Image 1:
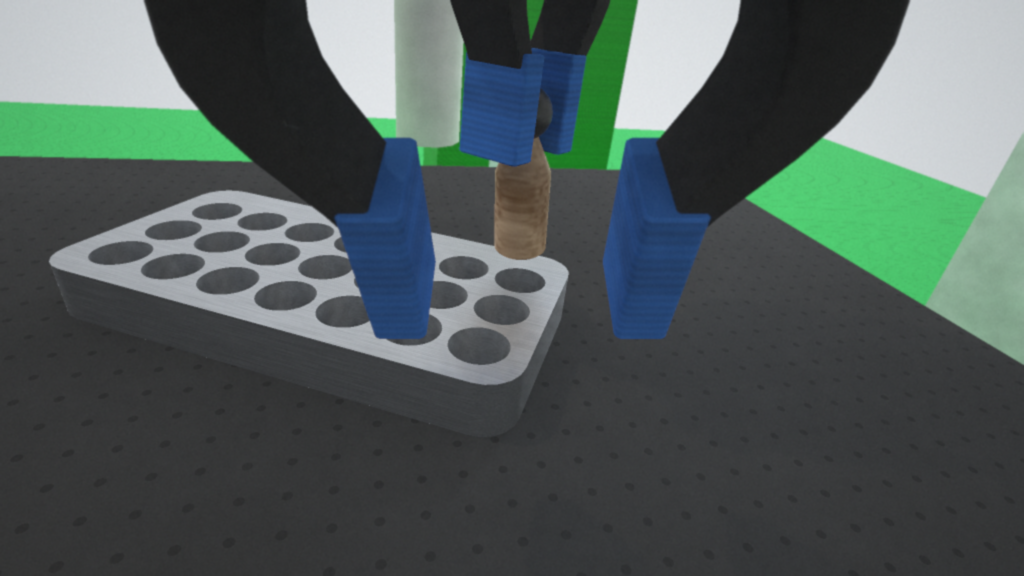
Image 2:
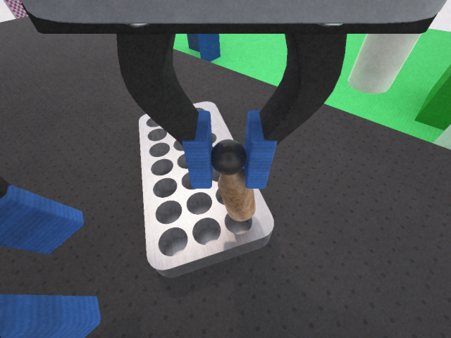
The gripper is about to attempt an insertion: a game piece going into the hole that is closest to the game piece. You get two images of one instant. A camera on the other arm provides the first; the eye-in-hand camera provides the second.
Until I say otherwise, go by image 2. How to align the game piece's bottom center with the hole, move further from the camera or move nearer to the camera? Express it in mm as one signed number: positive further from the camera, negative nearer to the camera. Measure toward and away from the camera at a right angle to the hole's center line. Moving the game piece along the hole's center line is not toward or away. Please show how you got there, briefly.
Image 2: bottom at (241, 208), hole at (238, 220)
Image 1: bottom at (519, 246), hole at (520, 280)
Let g be the gap along the axis, d the offset away from image 2's camera, and s the offset to the right in image 2
s ≈ 1.6 mm
In image 2 it looks 7.5 mm out along the axis: 0.44 g + 0.9 d - 0.01 s = 7.5
In image 1 it looks 11.4 mm out along the axis: 0.88 g + 0.27 d + 0.4 s = 11.4
Solving: g = 11.4 mm, d = 2.8 mm
Answer: -2.8
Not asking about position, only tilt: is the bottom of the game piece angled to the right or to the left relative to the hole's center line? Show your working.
Bottom at (241, 208)
50 mm back along its center line: (226, 151)
If it were straight, that would be at (243, 148)
The difference has a component of 16.4 px to the left
At about 2.38 px/mm, that's 16.4 / 2.38 = 6.9 mm
Its back end leans asin(6.9 / 50) = 8° that way, so its bottom points to the right
Answer: Right
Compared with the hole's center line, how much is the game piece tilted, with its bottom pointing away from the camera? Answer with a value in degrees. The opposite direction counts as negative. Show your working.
Bottom at (241, 208)
50 mm back along its center line: (226, 151)
If it were straight, that would be at (243, 148)
The difference has a component of 2.1 px nearer to the camera
At about 1.68 px/mm, that's 2.1 / 1.68 = 1.2 mm
Its back end leans asin(1.2 / 50) = 1° that way, so its bottom points further from the camera
Answer: 1
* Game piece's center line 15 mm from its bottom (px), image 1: (521, 207)
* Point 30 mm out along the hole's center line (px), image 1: (529, 198)
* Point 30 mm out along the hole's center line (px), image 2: (238, 195)
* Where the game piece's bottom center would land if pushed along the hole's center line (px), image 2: (241, 216)
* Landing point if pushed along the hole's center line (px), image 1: (516, 275)
